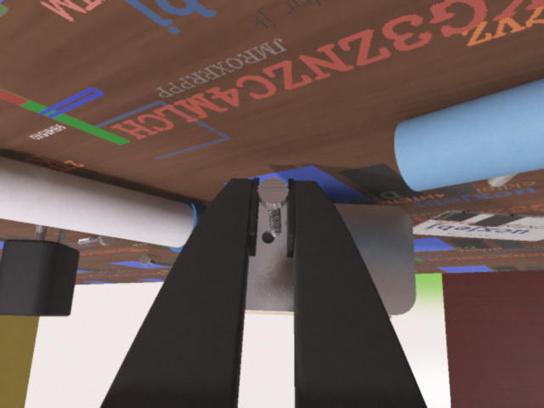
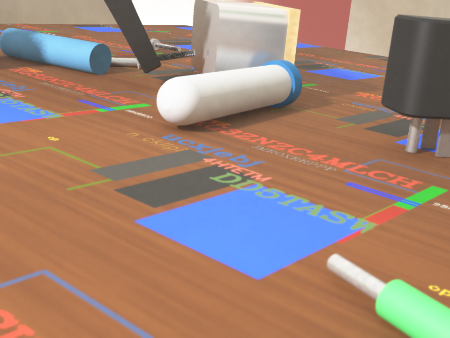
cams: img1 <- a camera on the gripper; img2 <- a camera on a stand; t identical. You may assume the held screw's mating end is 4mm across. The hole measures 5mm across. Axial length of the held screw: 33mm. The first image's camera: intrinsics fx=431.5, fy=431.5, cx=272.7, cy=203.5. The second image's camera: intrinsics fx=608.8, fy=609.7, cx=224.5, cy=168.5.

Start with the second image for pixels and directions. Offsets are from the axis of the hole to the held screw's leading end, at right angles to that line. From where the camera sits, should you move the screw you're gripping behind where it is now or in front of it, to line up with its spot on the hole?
In front

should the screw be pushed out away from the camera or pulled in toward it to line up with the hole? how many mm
pulled in toward the camera, 3.0 mm
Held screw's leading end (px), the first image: [276, 231]
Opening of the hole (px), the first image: [268, 237]
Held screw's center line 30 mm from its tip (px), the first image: [273, 194]
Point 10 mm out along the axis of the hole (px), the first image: [268, 232]
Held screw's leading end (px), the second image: [194, 52]
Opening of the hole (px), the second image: [207, 52]
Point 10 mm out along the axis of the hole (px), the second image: [190, 51]
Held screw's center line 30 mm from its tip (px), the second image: [142, 60]
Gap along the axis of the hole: 7.2 mm
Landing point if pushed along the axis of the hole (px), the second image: [206, 53]
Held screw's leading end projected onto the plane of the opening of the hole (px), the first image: [275, 235]
